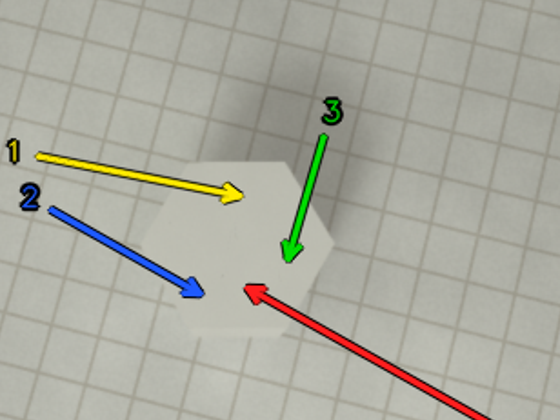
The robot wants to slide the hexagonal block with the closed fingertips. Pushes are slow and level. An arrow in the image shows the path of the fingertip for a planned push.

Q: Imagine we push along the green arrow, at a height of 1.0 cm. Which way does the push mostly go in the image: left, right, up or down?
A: down

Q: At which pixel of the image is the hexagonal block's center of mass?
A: (237, 255)

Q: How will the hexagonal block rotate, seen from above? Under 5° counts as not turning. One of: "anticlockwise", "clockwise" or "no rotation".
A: clockwise
